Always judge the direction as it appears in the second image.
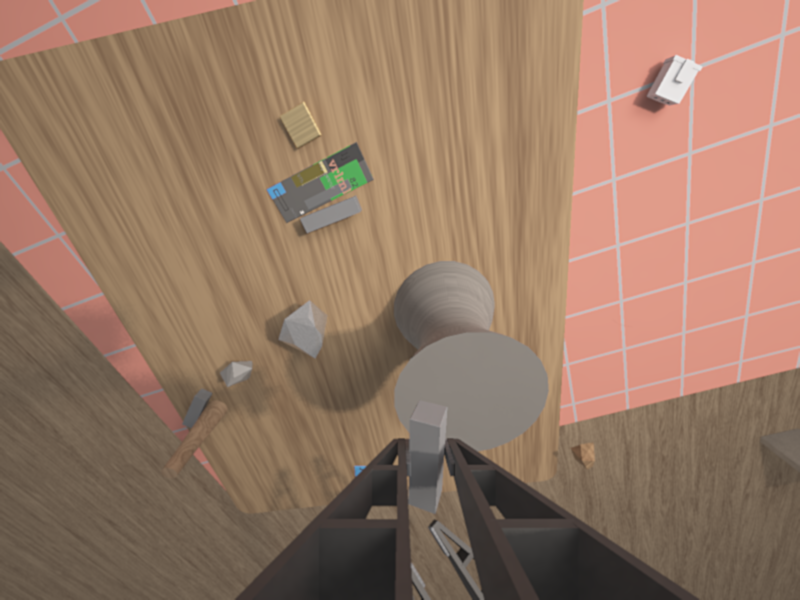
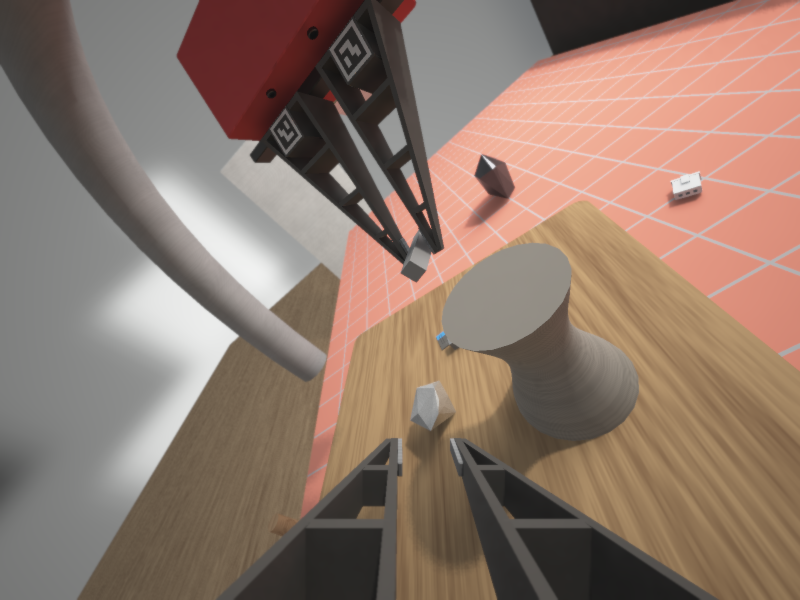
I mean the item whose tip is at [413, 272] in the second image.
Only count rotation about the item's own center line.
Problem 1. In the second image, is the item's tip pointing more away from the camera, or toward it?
toward

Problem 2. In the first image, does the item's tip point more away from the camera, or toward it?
away

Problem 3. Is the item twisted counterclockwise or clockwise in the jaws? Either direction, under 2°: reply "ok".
counterclockwise

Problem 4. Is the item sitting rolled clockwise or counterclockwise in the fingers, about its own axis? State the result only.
counterclockwise
